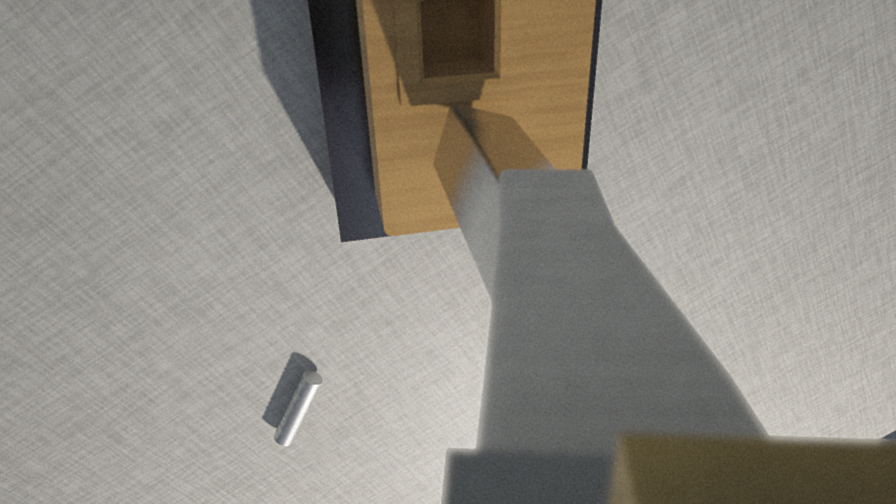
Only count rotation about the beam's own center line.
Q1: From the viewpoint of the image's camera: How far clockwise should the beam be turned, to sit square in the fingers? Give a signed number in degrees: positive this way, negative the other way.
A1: -18
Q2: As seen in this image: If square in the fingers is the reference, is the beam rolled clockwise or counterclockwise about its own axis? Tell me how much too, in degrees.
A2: 18 deg clockwise
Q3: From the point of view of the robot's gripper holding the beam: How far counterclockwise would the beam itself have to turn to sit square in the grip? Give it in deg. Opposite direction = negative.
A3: 18
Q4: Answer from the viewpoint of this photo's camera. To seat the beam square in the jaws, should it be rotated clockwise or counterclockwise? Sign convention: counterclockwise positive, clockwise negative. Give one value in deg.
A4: 18
